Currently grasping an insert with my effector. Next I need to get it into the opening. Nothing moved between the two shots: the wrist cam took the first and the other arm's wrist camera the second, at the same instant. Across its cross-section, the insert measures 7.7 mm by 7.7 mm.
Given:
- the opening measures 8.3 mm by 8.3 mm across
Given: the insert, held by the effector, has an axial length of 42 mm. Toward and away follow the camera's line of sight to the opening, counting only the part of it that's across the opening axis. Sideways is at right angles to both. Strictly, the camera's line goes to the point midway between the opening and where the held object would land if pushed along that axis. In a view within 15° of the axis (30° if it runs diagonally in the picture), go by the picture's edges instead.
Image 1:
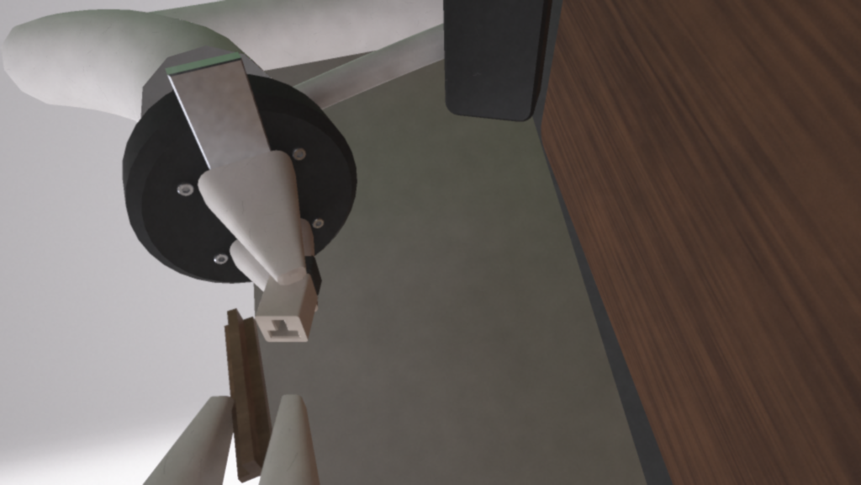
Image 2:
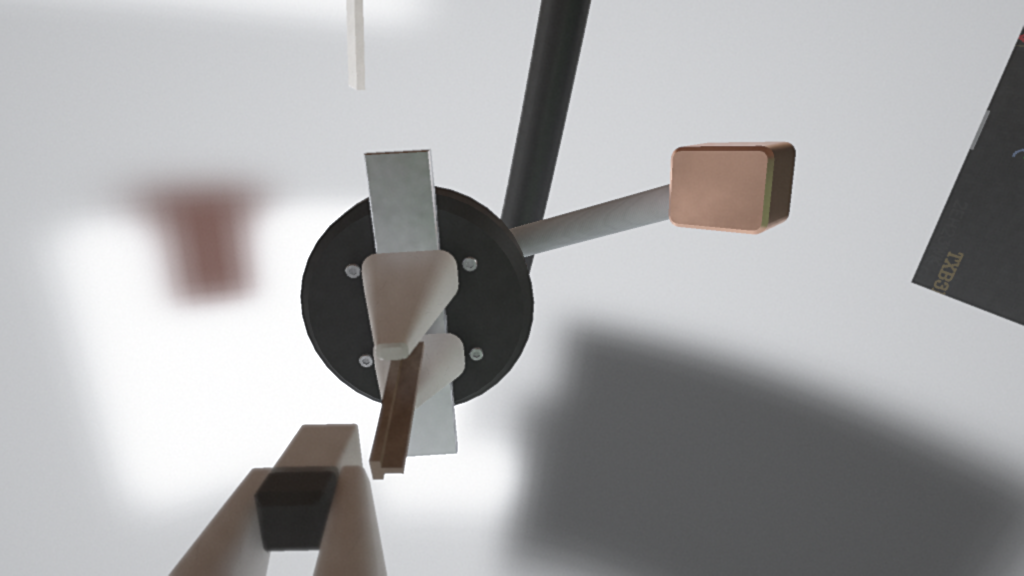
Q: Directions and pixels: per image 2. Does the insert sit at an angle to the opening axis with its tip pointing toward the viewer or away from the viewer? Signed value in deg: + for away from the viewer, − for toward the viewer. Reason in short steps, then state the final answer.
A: Tip at (387, 471)
30 mm back along its center line: (405, 374)
If it were straight, that would be at (407, 408)
The difference has a component of 34.6 px toward the viewer
At about 3.23 px/mm, that's 34.6 / 3.23 = 10.7 mm
Its back end leans asin(10.7 / 30) = 21° that way, so its tip points away from the viewer
Final answer: 21

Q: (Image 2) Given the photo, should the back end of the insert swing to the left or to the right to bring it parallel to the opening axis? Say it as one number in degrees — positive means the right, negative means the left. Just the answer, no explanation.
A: 8

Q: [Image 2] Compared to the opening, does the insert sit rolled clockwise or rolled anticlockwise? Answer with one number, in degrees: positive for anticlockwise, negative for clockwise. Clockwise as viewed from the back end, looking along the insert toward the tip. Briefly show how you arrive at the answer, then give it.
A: Across its tip, its midline runs from (370, 470) to (403, 471)
Matched to the opening, that would run from (370, 471) to (403, 470)
So it's rolled about 2° anticlockwise
Final answer: 2

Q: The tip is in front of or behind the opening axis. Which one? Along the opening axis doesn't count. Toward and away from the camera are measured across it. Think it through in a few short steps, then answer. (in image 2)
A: Image 2: tip at (387, 471), opening at (332, 448)
Image 1: tip at (236, 318), opening at (282, 329)
Let g be the gap along the axis, d the offset away from image 2's camera, and s the offset to the right in image 2
s ≈ 13.3 mm
In image 2 it looks 0.5 mm out along the axis: 0.58 g - 0.81 d + 0.07 s = 0.5
In image 1 it looks -0.2 mm out along the axis: 0.84 g + 0.4 d - 0.36 s = -0.2
Solving: g = 3.9 mm, d = 3.3 mm
Final answer: behind

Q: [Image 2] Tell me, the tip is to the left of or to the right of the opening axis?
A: right

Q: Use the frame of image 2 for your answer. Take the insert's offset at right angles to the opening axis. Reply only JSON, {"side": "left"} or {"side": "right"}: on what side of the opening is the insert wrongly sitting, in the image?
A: {"side": "right"}

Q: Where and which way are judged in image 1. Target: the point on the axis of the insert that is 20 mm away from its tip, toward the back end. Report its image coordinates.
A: (244, 380)

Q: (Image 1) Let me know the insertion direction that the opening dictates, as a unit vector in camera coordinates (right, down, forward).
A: [0.02, -0.71, 0.71]

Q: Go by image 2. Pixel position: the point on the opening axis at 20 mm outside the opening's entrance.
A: (355, 405)

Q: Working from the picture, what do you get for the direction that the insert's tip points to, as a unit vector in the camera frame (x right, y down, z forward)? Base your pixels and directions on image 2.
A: [0.00, 0.63, -0.77]

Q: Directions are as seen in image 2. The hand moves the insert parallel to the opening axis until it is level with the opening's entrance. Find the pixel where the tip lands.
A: (383, 481)

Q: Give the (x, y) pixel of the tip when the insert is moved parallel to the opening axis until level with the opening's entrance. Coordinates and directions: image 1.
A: (241, 306)

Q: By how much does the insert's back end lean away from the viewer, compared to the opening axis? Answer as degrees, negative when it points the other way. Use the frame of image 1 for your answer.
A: -11

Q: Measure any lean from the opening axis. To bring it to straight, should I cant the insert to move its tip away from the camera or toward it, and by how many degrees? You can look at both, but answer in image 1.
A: Tip toward the camera, 11°
